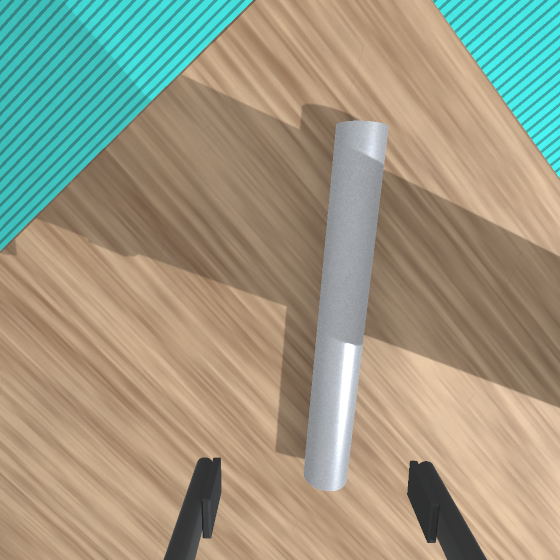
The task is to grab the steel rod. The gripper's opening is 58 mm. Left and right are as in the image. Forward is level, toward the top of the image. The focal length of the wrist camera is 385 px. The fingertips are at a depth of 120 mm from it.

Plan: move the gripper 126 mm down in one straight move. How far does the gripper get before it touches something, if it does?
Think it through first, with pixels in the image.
Path of the gripper's tip: (314, 475) to (299, 338)
Height above the table: 131 mm to 4 mm
After 104 mm, a finger hits the steel rod at (352, 342).
Answer: About 104 mm
